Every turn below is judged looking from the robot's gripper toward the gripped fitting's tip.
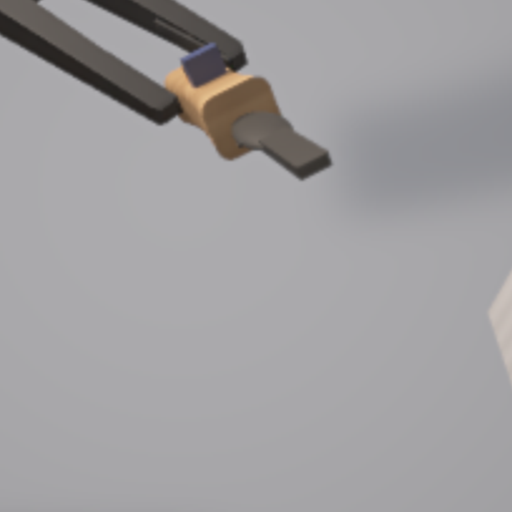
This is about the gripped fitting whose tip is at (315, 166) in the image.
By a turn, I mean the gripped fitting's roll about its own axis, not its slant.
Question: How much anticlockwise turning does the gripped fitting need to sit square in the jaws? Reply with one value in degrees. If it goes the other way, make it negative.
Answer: -5
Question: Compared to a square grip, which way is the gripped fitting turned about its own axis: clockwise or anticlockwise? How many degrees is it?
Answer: Anticlockwise, 5 degrees
